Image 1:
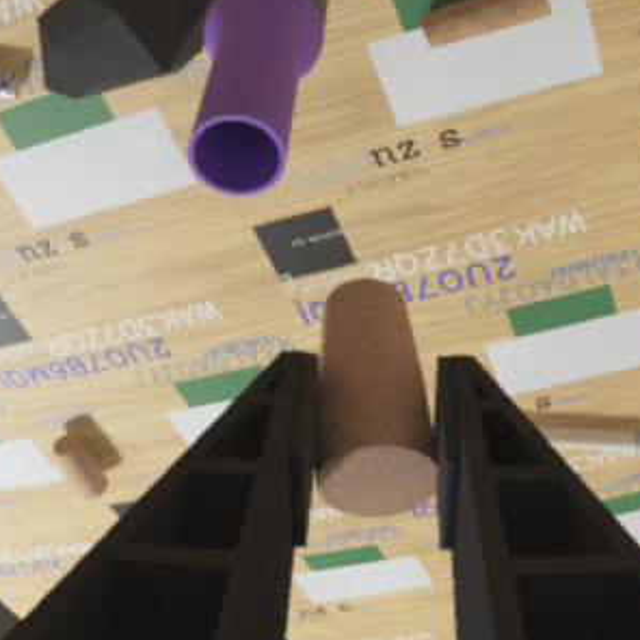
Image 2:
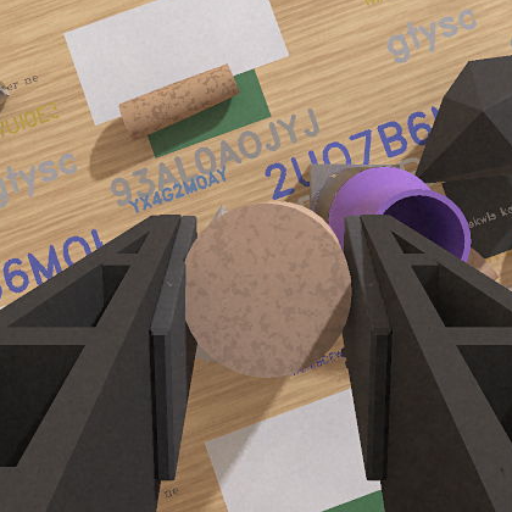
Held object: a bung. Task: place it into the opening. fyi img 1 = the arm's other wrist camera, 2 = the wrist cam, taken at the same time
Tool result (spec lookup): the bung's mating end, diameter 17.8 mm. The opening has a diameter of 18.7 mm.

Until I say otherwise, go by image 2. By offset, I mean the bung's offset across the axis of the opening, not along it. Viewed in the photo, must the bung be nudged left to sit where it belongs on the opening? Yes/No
No
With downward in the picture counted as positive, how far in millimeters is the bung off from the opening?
-1.6 mm
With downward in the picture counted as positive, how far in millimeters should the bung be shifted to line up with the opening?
+1.6 mm
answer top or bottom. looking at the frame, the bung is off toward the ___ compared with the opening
top
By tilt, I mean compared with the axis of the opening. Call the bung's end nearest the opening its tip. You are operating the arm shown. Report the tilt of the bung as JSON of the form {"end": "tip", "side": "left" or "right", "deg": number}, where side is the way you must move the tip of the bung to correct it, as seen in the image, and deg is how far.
{"end": "tip", "side": "left", "deg": 4.2}
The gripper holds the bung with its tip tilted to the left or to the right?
The tip is tilted to the right.
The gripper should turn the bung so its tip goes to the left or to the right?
So the tip goes to the left.
